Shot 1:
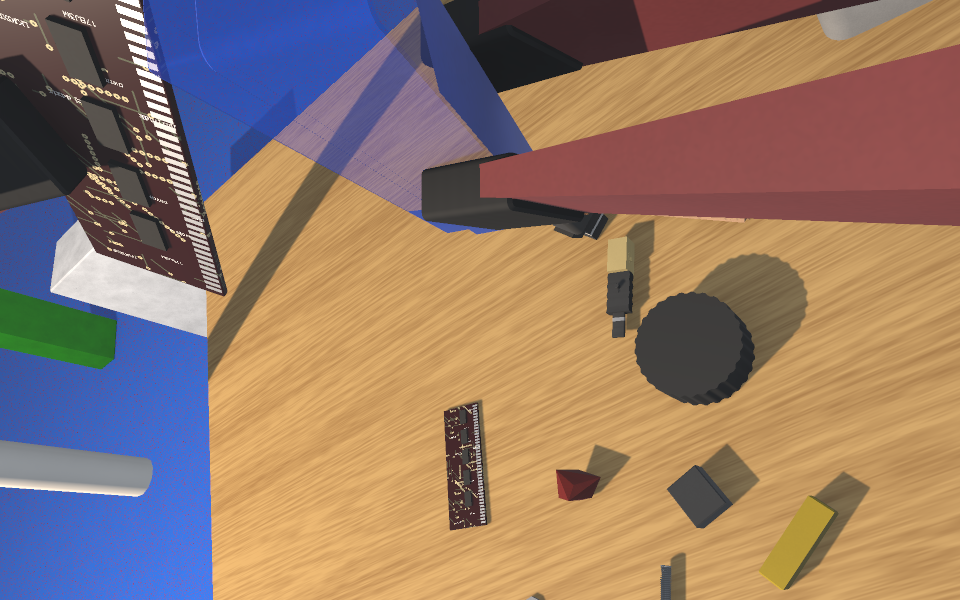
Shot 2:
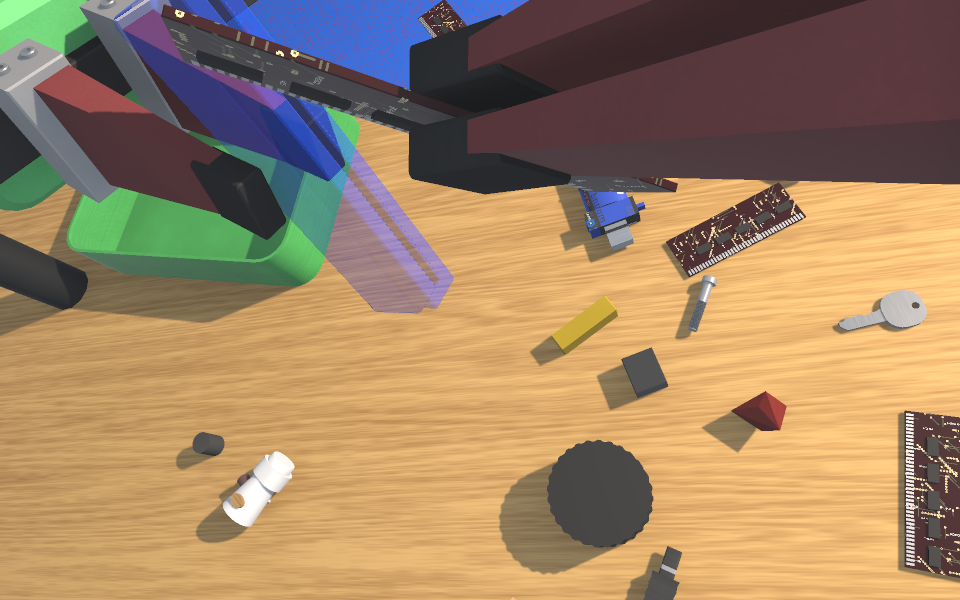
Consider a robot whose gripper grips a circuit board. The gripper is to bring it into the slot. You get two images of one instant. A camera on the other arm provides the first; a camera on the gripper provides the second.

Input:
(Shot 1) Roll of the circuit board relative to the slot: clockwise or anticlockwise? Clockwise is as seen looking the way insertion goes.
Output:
anticlockwise
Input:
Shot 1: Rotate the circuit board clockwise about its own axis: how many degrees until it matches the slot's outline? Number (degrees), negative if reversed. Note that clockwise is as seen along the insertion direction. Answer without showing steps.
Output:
31
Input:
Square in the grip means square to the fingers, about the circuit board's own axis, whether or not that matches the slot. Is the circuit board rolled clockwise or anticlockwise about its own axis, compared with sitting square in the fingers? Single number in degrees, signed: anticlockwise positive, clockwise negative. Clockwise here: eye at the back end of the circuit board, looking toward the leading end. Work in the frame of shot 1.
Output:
-12
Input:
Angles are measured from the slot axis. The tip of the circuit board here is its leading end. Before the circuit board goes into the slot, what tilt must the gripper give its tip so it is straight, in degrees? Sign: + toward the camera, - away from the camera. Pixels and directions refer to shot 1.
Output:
+6°
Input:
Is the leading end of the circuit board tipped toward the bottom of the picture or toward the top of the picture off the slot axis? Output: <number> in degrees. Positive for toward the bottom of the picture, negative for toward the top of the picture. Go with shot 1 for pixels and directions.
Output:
31
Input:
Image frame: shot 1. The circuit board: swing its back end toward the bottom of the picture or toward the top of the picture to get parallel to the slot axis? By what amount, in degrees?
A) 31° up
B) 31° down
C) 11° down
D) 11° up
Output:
B
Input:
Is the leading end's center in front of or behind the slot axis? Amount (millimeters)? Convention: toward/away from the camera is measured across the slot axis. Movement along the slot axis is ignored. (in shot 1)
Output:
in front, 4.2 mm
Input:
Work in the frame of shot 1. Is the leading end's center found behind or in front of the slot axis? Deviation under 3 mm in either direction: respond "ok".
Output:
in front
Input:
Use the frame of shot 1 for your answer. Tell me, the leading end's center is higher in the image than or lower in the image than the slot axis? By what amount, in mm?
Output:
higher, 3.8 mm
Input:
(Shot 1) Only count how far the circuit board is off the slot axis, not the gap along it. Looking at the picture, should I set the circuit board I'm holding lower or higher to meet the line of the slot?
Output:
lower
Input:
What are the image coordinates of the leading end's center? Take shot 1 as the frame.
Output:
[191, 168]
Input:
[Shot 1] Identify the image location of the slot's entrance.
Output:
[356, 154]
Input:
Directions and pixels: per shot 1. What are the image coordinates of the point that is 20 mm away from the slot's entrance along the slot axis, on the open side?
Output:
[252, 178]
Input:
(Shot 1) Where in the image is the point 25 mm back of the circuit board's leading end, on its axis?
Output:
[50, 118]
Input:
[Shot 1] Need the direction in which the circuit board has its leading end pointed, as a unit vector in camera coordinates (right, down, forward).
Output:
[0.94, 0.33, 0.02]
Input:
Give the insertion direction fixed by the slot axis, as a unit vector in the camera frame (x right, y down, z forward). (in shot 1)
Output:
[0.96, -0.15, -0.25]
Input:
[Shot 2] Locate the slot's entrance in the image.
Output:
[343, 163]
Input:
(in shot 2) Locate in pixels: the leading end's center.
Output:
[412, 130]
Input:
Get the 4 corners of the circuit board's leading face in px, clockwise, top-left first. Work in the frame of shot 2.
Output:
[197, 56], [584, 182], [582, 189], [195, 65]
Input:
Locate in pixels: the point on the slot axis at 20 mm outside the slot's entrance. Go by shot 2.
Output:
[404, 151]
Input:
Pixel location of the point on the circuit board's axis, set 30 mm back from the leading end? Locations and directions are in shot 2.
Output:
[460, 113]
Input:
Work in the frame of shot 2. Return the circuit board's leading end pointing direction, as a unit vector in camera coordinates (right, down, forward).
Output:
[-0.34, -0.16, 0.93]
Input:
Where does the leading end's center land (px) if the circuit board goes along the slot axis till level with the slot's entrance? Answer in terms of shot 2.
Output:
[324, 150]
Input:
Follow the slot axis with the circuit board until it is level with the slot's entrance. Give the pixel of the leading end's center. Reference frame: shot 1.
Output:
[340, 133]
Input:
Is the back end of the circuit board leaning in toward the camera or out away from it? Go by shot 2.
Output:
toward
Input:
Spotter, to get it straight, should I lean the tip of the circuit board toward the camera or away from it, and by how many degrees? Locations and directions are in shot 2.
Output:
Toward the camera, 32°
